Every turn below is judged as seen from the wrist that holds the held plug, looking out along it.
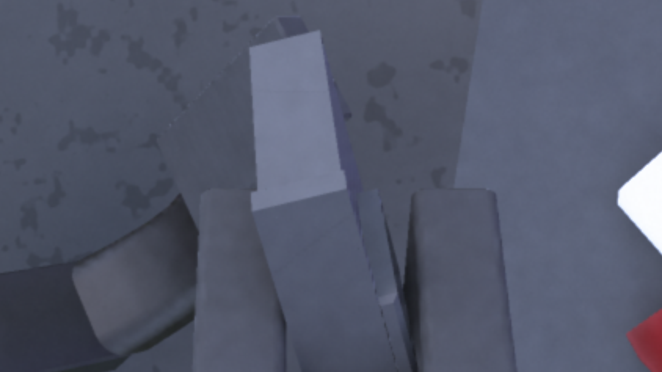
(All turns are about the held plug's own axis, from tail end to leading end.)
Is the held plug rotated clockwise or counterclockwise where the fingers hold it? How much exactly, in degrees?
counterclockwise, 14 degrees
